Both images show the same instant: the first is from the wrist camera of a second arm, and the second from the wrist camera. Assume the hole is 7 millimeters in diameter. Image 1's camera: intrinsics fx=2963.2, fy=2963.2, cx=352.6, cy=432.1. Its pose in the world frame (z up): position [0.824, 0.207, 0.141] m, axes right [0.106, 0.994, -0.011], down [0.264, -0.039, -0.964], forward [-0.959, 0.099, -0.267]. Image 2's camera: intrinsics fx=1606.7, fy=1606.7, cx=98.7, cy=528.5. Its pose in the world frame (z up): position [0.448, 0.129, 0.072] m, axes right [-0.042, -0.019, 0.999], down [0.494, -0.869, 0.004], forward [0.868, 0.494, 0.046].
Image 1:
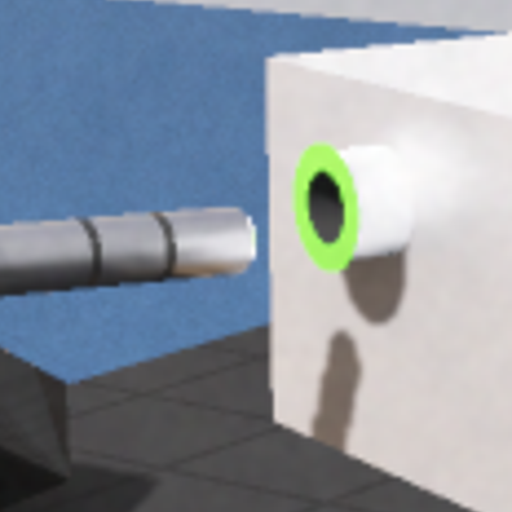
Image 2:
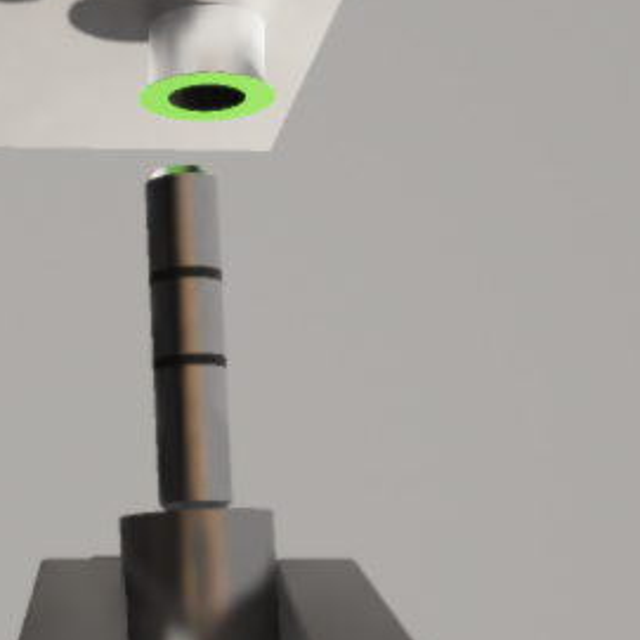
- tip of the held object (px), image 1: (244, 239)
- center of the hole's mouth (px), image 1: (326, 207)
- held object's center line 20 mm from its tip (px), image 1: (51, 256)
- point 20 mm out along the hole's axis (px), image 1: (134, 231)
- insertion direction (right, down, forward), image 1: [0.86, -0.15, 0.49]
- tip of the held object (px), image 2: (180, 172)
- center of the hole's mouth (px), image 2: (206, 97)
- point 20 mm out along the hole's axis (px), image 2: (208, 318)
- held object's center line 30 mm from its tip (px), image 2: (196, 514)
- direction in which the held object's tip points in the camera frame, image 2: [-0.04, -1.00, 0.06]
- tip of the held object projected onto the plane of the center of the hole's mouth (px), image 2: (180, 88)
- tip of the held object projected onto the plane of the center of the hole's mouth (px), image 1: (314, 230)

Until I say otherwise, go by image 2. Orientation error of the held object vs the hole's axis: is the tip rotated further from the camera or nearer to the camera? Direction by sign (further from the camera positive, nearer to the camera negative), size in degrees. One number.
-2

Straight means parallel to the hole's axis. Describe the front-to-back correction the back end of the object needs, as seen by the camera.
Leaning toward the camera

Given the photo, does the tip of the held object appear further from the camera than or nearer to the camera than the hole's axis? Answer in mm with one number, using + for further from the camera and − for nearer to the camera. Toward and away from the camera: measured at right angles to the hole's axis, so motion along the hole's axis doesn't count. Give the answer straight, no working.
-2

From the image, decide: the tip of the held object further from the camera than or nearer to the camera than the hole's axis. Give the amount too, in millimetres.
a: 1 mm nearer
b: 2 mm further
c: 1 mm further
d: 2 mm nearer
d

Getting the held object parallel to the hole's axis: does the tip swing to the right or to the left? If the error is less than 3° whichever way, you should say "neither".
neither

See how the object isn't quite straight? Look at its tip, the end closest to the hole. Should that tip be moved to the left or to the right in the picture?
Right

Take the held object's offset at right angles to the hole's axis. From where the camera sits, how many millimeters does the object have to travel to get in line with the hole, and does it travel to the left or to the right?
2 mm, to the right

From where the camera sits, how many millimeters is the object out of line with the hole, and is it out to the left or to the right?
2 mm, to the left

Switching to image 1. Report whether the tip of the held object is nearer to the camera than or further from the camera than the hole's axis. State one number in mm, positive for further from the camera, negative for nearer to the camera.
3

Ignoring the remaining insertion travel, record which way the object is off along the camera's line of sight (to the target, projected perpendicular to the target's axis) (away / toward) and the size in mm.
Away, 3 mm
